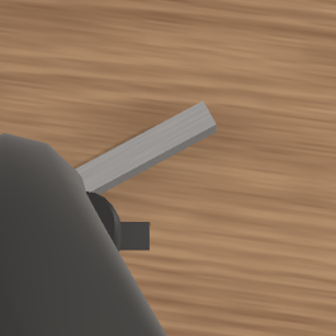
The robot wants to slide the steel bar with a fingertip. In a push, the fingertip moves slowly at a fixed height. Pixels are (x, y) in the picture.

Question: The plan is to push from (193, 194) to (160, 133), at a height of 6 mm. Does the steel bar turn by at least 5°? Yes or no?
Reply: Yes
